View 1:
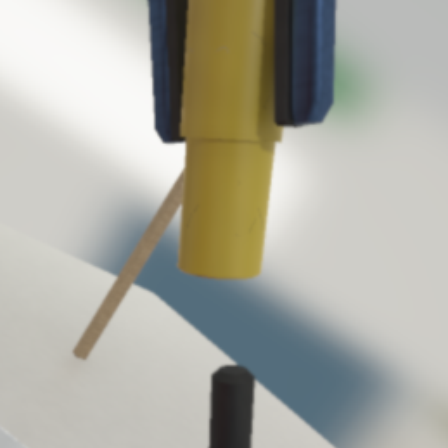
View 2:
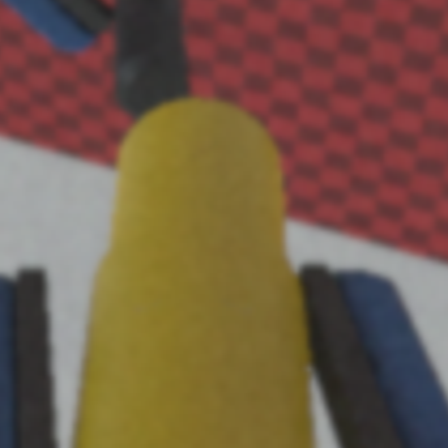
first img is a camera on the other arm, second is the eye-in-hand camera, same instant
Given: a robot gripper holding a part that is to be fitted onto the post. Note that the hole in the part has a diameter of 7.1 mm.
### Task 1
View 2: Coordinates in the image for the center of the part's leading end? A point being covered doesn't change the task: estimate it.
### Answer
[198, 169]

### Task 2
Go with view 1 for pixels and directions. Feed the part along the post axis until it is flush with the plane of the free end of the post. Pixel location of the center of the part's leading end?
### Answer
[215, 365]

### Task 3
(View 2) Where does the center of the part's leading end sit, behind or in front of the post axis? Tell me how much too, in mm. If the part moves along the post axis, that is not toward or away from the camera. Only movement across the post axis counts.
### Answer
0.2 mm in front

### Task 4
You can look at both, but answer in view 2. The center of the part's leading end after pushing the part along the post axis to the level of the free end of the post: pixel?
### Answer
[189, 89]

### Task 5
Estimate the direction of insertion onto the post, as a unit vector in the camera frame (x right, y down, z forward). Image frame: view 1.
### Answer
[0.00, 0.95, 0.32]

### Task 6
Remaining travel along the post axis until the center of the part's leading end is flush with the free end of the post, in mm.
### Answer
14.4 mm

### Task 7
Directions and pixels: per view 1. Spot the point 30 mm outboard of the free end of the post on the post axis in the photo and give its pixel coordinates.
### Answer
[242, 156]

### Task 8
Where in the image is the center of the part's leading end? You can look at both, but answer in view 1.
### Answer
[218, 270]

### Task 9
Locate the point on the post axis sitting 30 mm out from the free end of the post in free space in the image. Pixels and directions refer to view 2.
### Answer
[163, 286]

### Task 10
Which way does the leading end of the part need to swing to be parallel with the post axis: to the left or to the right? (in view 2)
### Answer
Left

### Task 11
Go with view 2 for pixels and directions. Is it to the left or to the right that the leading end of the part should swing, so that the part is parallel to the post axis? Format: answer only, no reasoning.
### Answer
Left

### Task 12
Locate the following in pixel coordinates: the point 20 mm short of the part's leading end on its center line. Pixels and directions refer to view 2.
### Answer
[195, 322]

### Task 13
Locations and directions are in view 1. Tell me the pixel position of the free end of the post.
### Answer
[233, 369]

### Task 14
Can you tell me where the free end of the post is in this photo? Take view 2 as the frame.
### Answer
[152, 93]

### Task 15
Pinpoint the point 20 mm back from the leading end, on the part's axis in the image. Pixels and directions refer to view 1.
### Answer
[232, 122]

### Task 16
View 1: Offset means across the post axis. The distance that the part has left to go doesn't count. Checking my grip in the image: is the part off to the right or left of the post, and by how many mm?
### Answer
Left, 2.7 mm

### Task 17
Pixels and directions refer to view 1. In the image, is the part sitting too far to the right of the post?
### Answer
No
